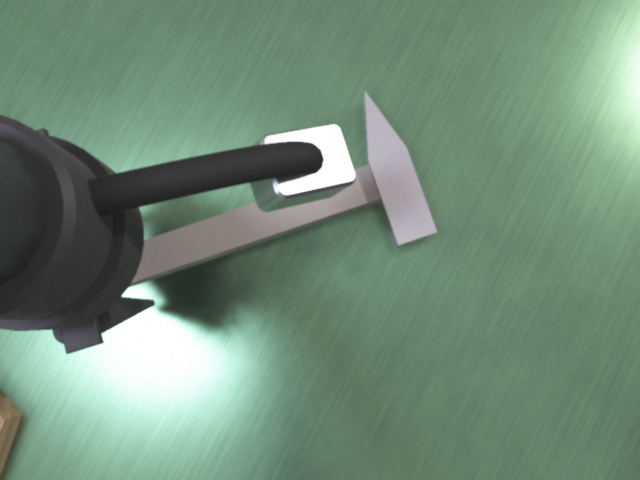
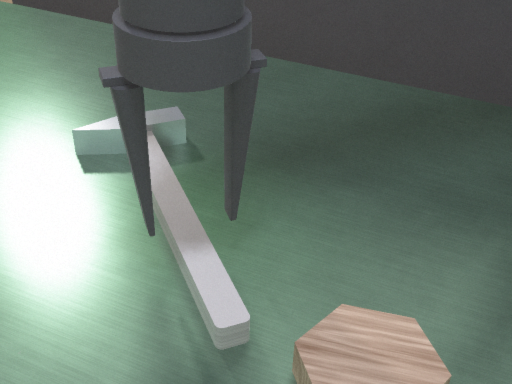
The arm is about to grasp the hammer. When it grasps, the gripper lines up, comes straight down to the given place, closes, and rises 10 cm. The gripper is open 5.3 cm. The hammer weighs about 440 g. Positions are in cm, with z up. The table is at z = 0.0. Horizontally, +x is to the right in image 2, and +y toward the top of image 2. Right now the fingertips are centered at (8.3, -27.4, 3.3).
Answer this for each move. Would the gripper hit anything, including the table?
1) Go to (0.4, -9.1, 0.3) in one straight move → Yes.
